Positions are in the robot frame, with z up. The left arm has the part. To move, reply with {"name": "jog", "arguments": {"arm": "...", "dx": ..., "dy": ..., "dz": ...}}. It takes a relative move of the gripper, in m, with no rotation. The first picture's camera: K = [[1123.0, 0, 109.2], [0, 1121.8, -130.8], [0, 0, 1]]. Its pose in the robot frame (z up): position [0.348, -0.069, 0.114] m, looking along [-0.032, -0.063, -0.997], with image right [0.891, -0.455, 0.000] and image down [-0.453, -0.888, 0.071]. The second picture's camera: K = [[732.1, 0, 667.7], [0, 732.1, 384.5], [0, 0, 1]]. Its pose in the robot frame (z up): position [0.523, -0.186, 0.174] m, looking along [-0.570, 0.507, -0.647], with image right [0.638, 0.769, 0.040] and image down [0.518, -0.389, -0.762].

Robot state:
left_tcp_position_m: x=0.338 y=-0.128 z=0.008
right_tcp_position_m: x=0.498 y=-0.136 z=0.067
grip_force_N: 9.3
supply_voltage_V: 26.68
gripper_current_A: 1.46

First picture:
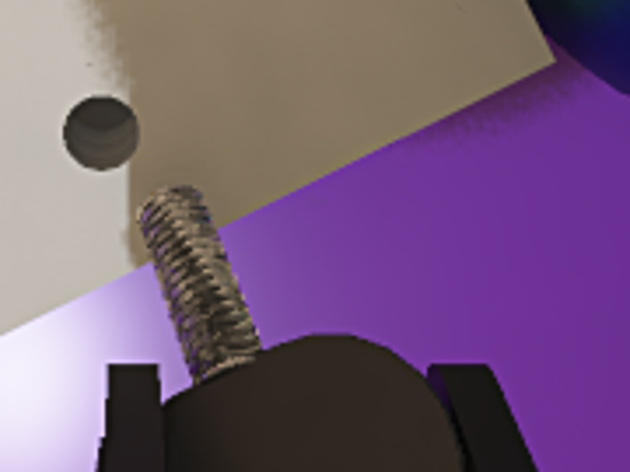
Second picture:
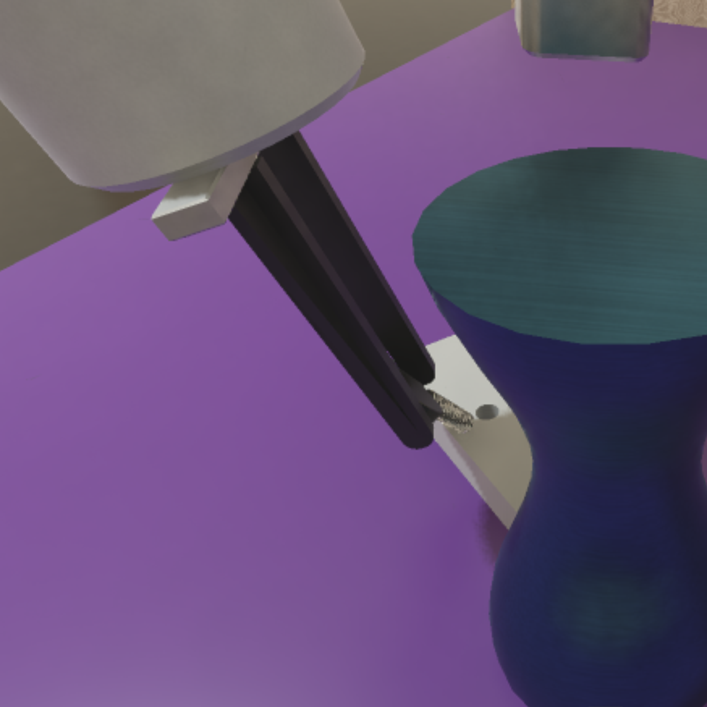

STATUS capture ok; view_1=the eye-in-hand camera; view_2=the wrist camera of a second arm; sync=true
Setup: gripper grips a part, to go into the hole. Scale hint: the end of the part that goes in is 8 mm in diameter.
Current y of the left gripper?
-0.128 m
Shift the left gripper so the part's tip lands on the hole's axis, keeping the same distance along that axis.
{"name": "jog", "arguments": {"arm": "left", "dx": -0.003, "dy": 0.010, "dz": 0.000}}
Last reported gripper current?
1.46 A
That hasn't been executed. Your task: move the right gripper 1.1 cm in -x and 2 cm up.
{"name": "jog", "arguments": {"arm": "right", "dx": -0.011, "dy": 0.000, "dz": 0.020}}
